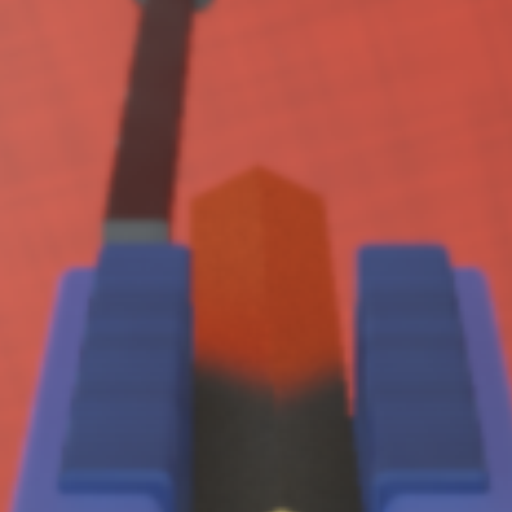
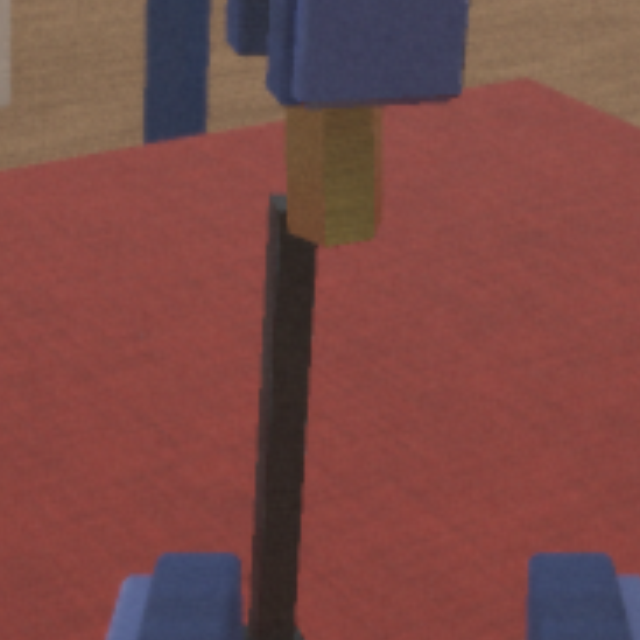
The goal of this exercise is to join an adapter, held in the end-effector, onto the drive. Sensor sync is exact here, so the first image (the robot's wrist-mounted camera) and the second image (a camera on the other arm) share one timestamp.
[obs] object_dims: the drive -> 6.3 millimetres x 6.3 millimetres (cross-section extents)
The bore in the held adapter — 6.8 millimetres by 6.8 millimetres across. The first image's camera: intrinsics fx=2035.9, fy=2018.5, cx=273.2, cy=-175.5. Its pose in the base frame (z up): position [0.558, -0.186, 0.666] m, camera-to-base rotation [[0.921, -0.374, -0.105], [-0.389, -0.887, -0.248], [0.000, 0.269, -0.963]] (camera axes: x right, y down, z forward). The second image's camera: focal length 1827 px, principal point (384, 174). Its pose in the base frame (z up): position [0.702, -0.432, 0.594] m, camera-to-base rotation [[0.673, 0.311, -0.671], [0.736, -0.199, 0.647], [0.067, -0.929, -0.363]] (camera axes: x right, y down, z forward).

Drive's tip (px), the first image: (134, 251)
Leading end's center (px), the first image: (257, 229)
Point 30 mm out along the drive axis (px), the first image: (110, 424)
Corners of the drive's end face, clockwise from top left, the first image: (101, 220), (168, 221), (167, 281), (101, 280)
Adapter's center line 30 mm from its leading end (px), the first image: (270, 428)
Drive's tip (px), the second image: (294, 201)
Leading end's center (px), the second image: (335, 226)
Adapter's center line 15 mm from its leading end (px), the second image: (334, 131)
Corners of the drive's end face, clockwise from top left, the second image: (268, 195), (308, 192), (320, 208), (279, 211)
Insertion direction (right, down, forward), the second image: [-0.07, 0.93, 0.36]
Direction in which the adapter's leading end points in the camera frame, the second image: [0.00, 0.90, 0.43]
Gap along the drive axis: 0.8 mm
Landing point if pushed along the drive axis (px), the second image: (335, 230)
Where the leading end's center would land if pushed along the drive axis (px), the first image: (257, 225)
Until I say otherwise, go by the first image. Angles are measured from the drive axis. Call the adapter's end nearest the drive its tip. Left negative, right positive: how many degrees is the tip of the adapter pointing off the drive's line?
-3°
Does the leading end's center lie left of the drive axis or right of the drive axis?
Right
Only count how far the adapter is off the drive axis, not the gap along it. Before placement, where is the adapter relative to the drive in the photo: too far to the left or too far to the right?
It's too far to the right.
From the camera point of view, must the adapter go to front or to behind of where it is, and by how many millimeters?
To behind, 3.7 mm
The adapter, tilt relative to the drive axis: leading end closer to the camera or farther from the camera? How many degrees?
Closer, 5 deg
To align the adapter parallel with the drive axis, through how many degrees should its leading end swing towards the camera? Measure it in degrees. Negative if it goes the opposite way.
-5
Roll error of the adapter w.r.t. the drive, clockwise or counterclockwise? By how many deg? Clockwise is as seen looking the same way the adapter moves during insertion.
Counterclockwise, 1 deg
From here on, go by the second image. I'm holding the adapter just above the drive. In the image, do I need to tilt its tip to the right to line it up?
No
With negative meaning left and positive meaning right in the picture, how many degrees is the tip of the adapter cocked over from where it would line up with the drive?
4°
